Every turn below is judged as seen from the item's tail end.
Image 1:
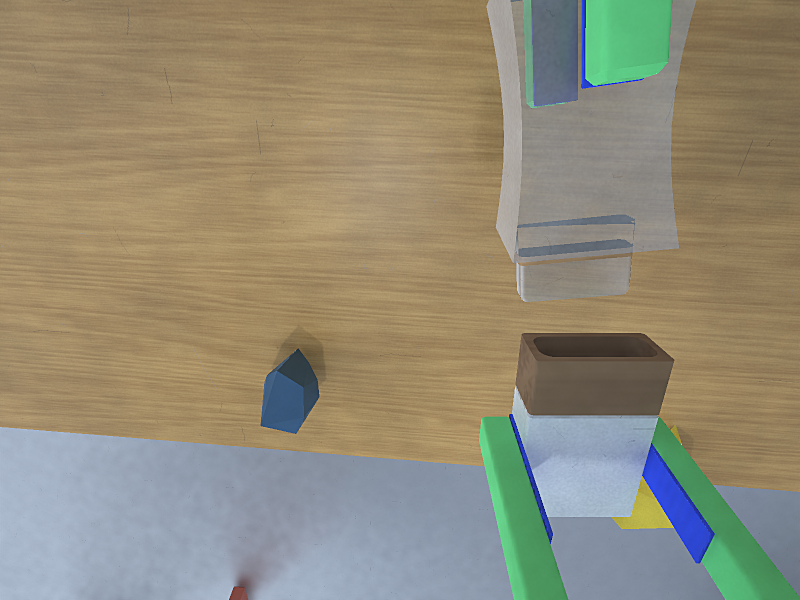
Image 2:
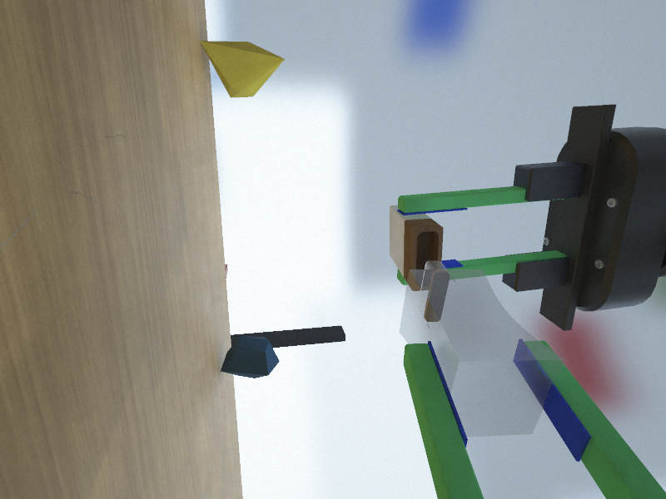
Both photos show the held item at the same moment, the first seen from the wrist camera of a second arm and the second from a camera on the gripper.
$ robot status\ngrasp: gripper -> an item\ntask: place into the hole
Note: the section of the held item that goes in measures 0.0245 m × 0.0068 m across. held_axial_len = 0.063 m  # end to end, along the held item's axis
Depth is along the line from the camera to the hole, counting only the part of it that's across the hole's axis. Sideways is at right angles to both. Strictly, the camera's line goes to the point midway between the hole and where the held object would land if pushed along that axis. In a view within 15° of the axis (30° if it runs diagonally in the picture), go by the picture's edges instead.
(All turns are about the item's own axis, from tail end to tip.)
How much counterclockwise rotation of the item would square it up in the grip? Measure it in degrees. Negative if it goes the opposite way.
4
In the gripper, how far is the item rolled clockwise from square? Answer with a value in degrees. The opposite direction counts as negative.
4
